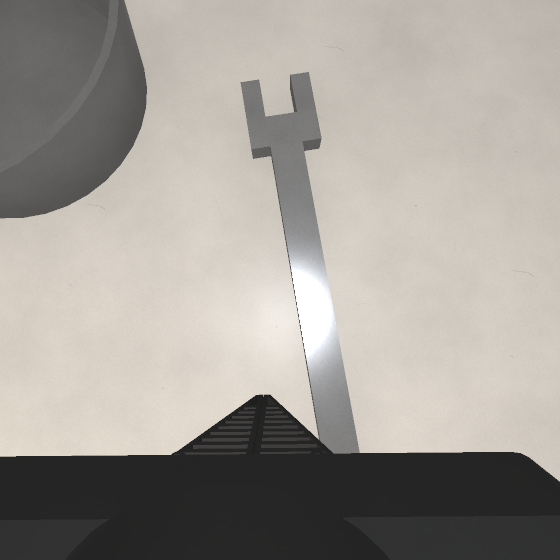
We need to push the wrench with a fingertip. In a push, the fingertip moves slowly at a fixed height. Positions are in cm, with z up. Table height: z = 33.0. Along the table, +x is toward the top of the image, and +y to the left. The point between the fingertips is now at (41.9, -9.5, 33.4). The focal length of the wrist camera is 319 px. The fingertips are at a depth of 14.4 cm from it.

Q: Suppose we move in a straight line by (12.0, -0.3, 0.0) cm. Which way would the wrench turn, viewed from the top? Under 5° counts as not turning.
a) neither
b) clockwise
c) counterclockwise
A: a

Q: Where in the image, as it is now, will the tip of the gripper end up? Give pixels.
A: (270, 151)
